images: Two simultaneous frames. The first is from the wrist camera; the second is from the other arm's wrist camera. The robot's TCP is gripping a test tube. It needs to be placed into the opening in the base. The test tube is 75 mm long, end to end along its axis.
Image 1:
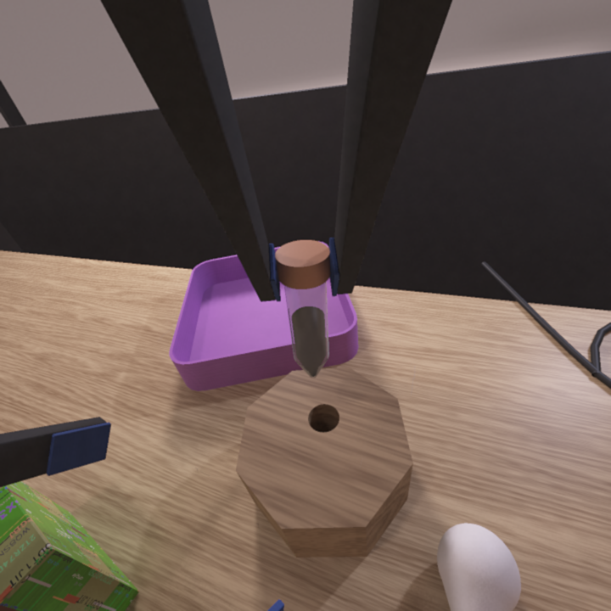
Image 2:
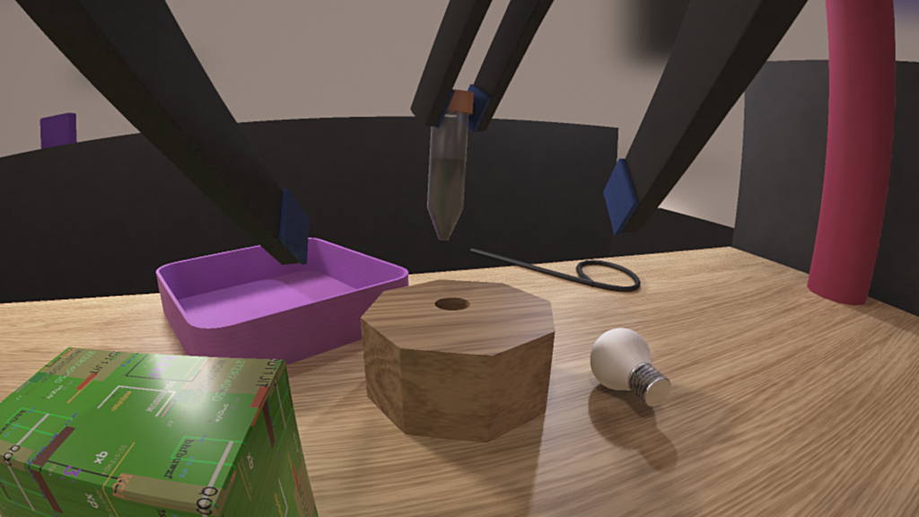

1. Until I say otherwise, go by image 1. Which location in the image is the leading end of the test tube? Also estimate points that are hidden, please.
(313, 374)
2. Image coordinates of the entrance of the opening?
(323, 417)
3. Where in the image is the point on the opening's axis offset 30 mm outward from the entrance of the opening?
(318, 386)
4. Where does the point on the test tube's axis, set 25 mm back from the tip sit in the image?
(310, 341)
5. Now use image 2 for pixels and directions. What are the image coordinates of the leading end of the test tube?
(443, 239)
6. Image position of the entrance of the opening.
(452, 303)
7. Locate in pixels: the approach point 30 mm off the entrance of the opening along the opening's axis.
(453, 248)
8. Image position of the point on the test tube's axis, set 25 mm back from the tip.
(446, 191)
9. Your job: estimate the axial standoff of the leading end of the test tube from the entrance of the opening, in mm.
33.9
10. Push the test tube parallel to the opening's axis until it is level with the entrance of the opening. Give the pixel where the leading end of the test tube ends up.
(443, 301)
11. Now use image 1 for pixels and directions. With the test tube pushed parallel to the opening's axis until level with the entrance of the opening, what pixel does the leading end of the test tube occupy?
(319, 410)
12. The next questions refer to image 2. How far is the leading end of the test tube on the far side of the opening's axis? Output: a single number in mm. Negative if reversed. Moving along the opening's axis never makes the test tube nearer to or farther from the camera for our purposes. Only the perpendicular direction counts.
2.8
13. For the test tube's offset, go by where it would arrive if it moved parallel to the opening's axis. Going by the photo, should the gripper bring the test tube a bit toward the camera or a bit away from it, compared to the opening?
A bit toward the camera, 2.8 mm.
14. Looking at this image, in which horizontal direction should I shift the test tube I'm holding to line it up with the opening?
To the right.
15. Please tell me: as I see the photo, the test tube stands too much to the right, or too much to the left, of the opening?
Too much to the left
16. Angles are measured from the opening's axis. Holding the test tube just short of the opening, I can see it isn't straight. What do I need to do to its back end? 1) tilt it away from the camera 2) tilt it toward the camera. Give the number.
2
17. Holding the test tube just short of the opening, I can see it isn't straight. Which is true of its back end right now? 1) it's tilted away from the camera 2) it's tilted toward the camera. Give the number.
1
